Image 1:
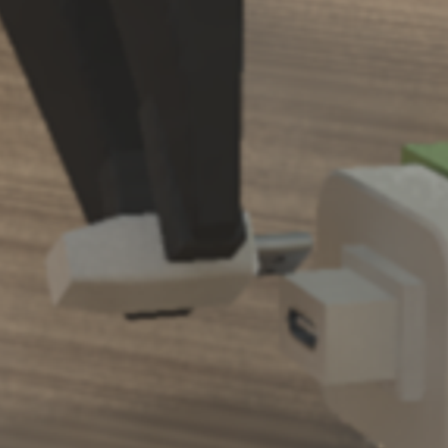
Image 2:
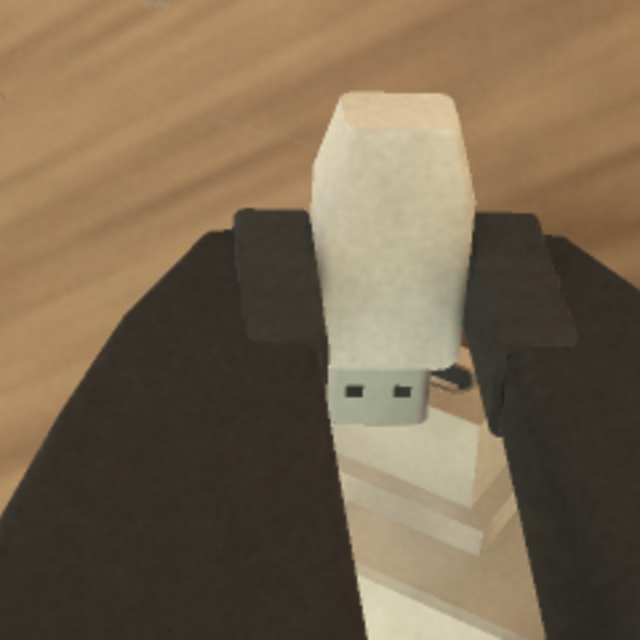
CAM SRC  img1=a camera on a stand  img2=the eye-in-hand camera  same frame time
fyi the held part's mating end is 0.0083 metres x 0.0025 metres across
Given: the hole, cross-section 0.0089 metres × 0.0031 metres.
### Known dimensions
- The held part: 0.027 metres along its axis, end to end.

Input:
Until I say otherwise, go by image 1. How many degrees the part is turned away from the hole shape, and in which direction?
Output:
34.2° counterclockwise

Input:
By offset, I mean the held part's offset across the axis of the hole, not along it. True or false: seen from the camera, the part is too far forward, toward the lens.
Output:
True

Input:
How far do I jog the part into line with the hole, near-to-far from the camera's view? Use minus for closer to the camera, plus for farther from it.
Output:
+2 mm

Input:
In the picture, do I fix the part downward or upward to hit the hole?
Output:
Fix it downward in the picture.
